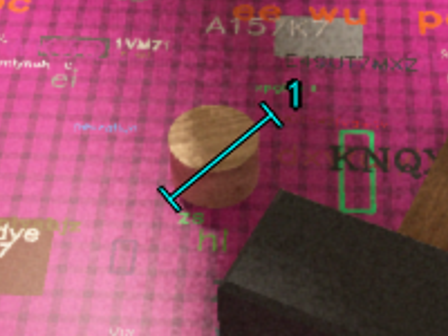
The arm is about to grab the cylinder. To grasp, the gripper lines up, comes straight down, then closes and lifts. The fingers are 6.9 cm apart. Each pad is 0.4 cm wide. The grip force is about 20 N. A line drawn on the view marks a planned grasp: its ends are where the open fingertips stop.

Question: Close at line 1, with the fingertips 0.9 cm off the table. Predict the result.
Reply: It's held firmly, and lifts cleanly.
